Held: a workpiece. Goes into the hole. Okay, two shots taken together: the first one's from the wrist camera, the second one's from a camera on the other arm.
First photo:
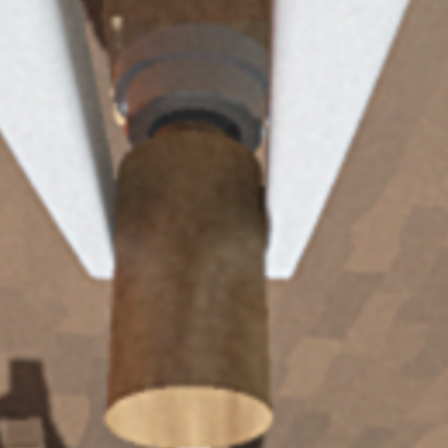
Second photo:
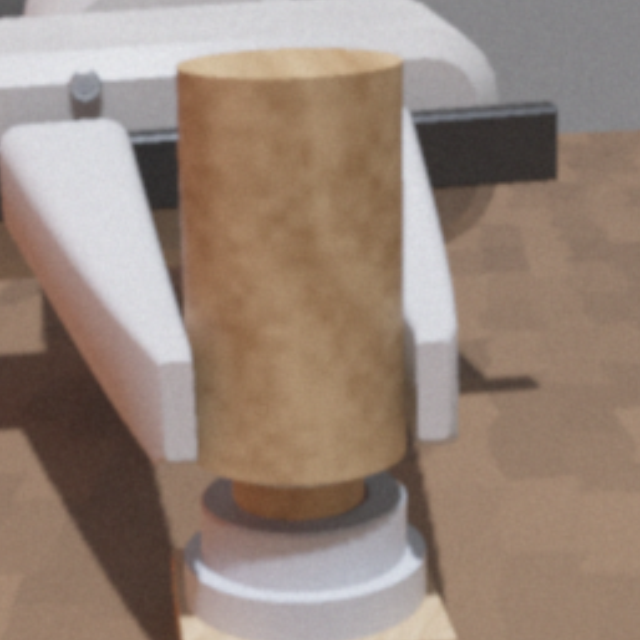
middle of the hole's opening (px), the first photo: (194, 135)
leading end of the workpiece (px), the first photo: (190, 146)
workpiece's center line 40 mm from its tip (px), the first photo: (189, 380)
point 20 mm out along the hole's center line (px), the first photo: (191, 248)
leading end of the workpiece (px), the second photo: (298, 498)
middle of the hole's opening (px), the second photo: (302, 493)
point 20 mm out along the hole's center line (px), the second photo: (295, 314)
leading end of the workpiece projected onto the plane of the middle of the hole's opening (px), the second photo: (298, 502)
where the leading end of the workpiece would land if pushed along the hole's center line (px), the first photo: (190, 143)
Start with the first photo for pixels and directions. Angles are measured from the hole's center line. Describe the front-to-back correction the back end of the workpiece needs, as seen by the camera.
Leaning away from the camera
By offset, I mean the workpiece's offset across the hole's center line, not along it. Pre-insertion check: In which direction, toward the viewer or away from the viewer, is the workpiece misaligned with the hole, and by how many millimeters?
Away from the viewer, 2.5 mm
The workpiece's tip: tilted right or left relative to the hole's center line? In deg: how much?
left, 1 degree
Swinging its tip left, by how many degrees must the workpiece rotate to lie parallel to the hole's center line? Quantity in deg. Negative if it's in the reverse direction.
-1
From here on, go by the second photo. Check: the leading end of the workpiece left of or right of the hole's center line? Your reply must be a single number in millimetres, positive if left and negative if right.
0.4
